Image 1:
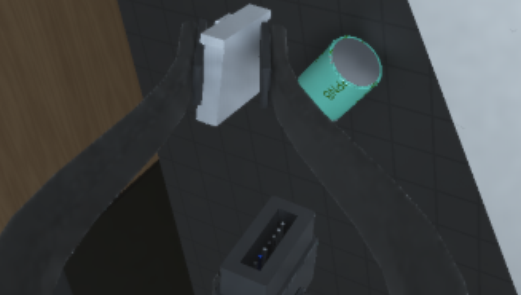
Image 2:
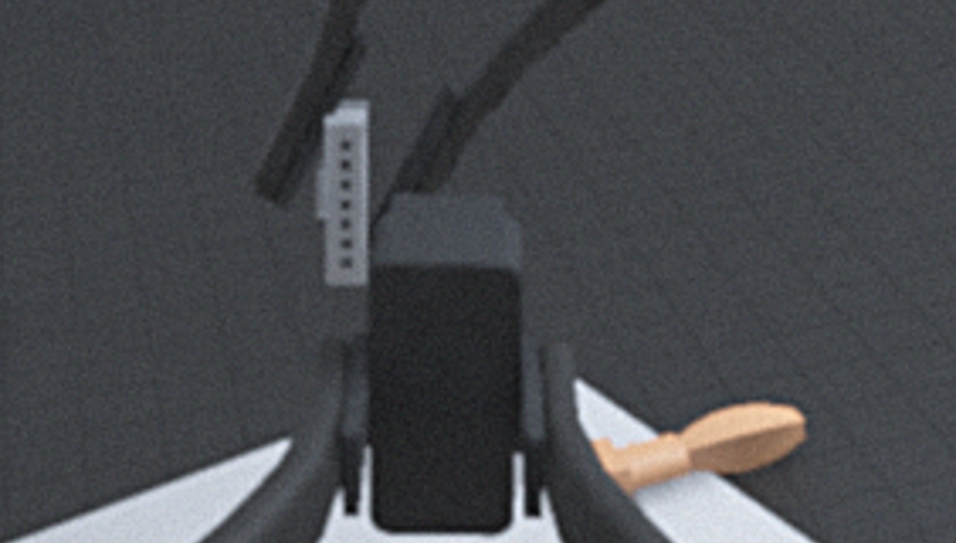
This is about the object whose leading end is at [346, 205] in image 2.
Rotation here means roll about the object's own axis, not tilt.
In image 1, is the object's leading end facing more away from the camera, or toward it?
away

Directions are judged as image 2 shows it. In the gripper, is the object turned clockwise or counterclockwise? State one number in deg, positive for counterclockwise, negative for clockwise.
+27

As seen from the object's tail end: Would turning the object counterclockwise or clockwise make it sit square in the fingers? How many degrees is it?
counterclockwise, 27 degrees

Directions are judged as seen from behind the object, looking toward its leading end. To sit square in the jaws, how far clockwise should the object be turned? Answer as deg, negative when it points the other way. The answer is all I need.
-27
